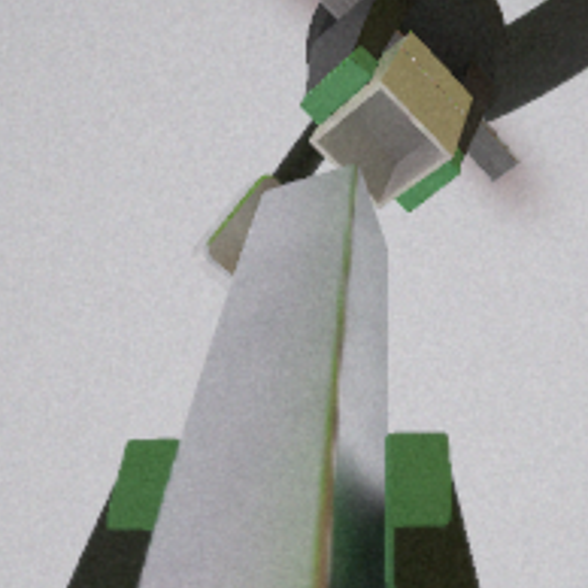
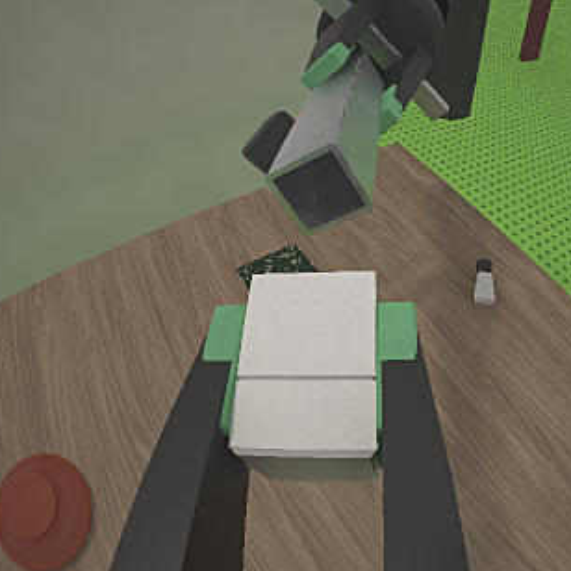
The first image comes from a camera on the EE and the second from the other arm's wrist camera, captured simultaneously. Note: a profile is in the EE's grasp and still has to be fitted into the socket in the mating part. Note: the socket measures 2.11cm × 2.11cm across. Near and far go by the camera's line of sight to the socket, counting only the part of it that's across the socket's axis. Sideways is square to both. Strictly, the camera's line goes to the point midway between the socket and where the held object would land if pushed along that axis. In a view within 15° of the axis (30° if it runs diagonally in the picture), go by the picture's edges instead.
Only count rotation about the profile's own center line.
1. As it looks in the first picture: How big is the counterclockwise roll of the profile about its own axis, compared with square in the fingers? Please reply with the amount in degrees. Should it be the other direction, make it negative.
15
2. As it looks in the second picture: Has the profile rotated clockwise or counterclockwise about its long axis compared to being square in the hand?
clockwise
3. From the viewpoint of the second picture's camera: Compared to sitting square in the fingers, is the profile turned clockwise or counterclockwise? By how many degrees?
clockwise, 15°
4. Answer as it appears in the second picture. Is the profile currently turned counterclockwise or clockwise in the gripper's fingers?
clockwise
